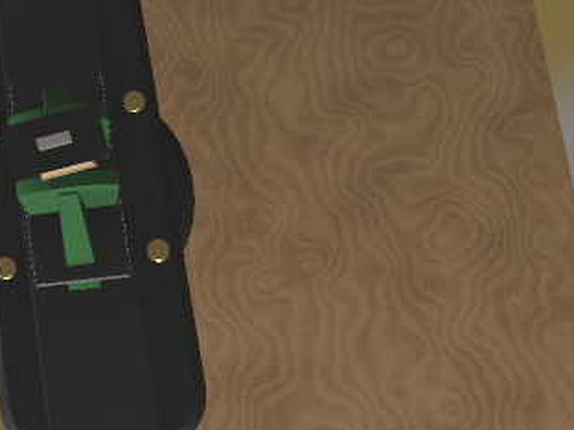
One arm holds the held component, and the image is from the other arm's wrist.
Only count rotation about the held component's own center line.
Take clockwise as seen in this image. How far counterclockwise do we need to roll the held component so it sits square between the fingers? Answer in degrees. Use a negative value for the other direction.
-7
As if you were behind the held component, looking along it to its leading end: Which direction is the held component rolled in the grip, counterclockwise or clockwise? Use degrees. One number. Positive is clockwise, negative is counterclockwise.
7
